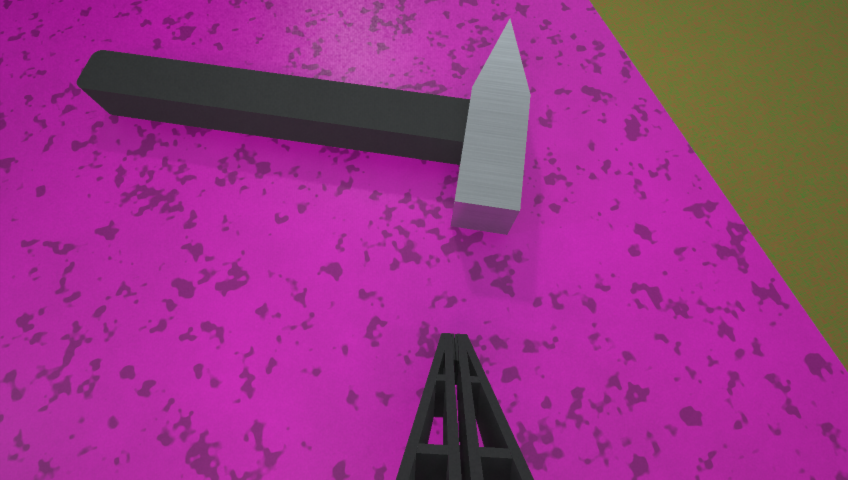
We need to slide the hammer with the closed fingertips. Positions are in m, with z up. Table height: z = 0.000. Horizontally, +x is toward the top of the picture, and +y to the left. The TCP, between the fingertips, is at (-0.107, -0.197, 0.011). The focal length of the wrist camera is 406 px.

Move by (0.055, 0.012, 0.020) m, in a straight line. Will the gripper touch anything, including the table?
No.
